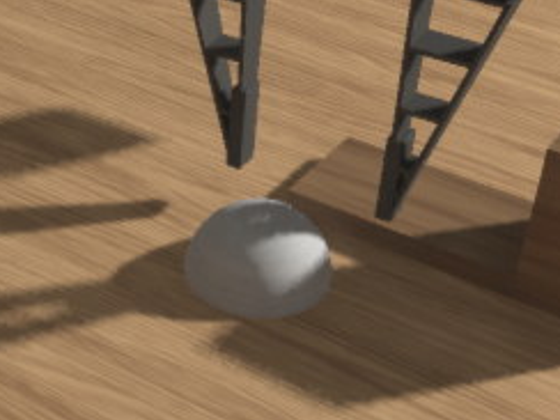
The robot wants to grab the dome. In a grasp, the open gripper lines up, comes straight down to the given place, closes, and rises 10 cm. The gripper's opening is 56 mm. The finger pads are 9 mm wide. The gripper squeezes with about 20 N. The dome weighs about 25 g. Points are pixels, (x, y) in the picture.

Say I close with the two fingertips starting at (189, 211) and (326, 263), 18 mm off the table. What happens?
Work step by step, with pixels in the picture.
Way in: clear.
The fingers overlap it by 9 mm from their tips.
They meet a corner or a slope.
That's too steep for friction to hold.
Answer: It slips out of the fingers as they lift.
